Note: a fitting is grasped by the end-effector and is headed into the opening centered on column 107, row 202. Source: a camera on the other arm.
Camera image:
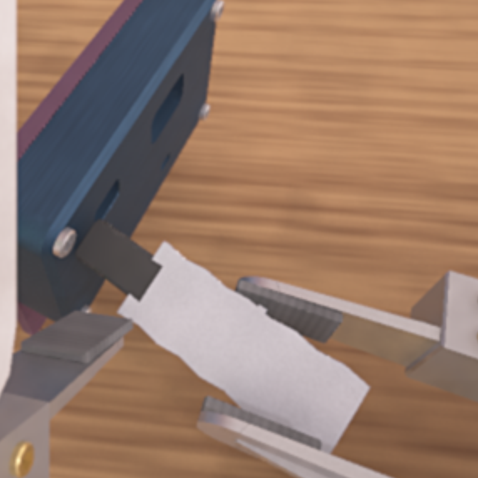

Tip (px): (89, 238)
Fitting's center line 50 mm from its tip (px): (267, 367)
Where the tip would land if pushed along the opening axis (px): (84, 235)
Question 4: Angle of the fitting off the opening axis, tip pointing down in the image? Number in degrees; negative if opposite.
-9
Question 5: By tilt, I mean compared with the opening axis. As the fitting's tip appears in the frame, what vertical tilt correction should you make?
Tip tilted down
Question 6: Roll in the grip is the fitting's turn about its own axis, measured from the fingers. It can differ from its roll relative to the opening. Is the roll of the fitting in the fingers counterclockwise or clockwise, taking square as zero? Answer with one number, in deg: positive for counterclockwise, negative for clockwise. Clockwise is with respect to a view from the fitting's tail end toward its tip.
23
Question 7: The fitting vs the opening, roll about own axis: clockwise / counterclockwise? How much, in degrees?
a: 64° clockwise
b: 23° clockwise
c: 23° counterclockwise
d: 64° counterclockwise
c
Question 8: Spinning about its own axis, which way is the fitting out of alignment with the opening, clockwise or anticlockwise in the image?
It's out anticlockwise.
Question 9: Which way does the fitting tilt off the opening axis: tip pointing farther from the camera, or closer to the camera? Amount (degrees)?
Farther, 3°
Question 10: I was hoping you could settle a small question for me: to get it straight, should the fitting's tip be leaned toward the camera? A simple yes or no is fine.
Yes
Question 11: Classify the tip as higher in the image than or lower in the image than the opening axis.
Lower
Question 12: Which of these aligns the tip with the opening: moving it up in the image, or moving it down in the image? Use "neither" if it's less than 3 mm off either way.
Up
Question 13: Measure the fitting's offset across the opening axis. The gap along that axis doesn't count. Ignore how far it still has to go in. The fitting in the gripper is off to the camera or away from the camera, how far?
To the camera, 5.6 mm.
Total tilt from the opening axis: 10°
